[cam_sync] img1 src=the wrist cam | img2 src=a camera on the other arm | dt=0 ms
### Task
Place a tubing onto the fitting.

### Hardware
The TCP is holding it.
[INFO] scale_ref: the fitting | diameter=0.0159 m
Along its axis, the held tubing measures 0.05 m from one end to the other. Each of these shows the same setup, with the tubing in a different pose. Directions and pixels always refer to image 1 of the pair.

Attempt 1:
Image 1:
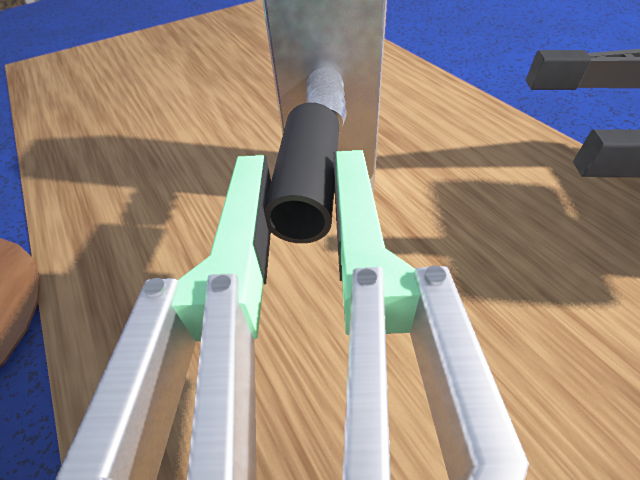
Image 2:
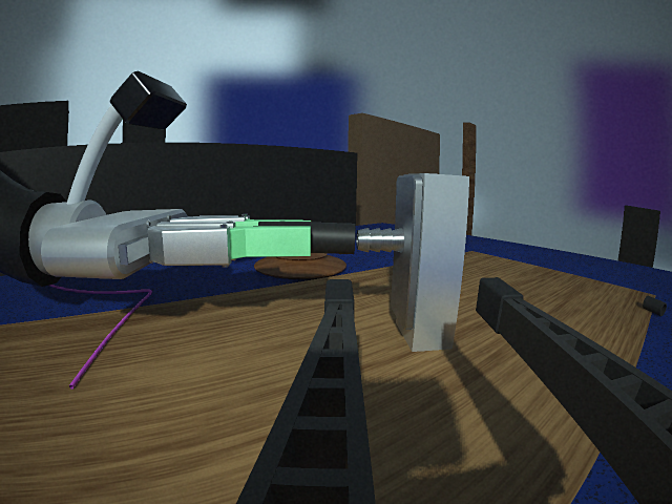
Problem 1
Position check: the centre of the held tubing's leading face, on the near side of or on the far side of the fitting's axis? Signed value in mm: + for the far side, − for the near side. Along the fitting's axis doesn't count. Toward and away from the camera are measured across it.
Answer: 0

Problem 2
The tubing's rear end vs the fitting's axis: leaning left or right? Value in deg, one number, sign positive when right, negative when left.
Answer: -5

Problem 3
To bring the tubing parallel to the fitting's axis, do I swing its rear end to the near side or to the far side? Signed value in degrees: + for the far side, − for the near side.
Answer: 1

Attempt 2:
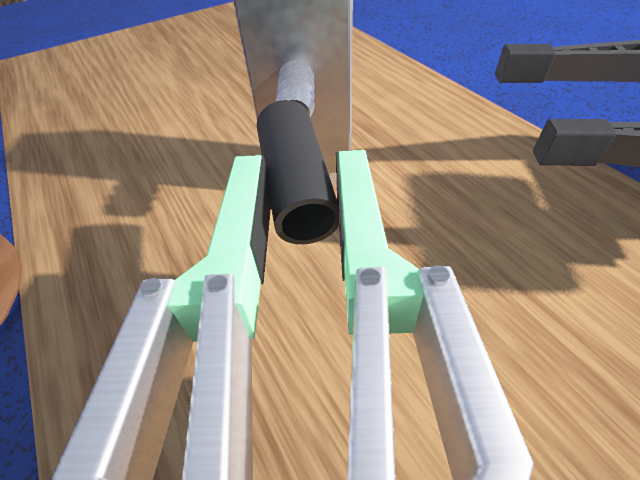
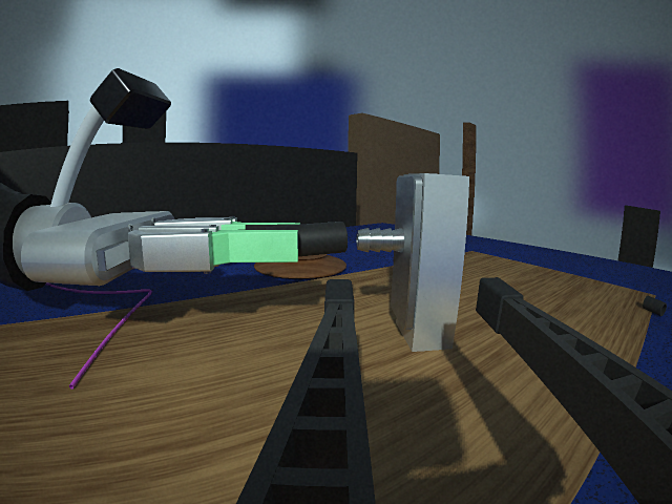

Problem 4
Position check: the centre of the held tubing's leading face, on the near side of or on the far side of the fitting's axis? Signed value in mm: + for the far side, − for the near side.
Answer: -1

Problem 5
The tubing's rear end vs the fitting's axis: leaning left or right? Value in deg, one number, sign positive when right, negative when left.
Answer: 11

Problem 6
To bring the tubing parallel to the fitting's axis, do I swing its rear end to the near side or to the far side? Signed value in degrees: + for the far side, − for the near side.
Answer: -1

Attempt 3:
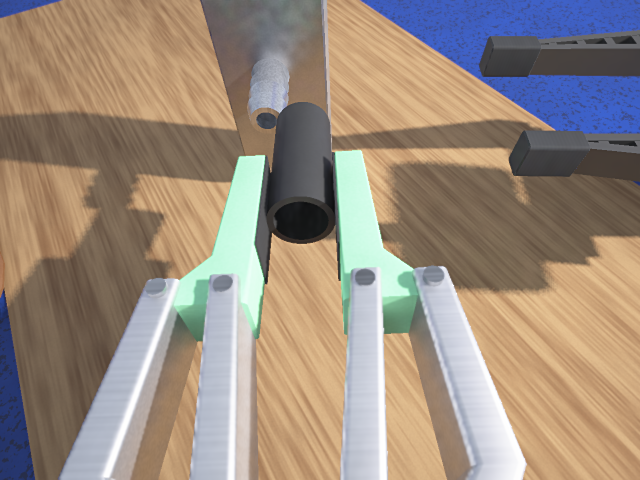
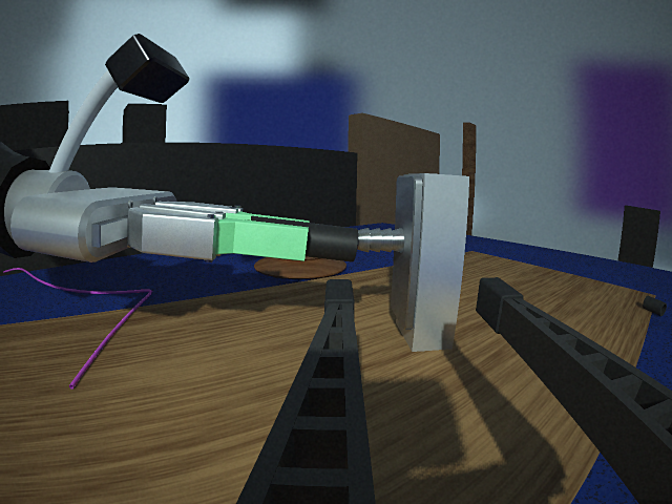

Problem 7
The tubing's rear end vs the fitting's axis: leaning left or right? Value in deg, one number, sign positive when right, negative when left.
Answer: -1

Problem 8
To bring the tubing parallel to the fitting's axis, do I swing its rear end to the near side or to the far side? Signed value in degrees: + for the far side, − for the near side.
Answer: 7
